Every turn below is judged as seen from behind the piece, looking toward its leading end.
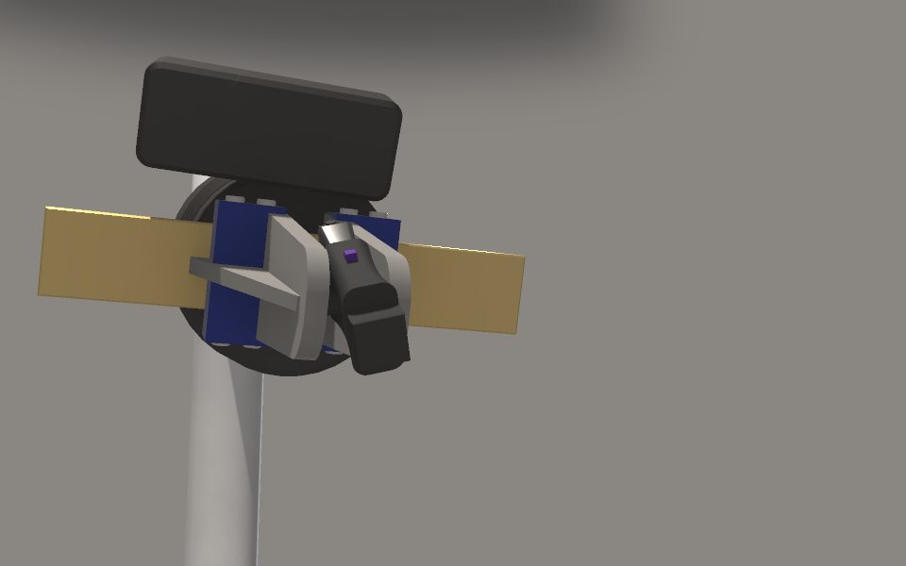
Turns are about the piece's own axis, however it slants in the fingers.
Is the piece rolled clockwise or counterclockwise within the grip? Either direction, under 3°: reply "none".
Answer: Clockwise
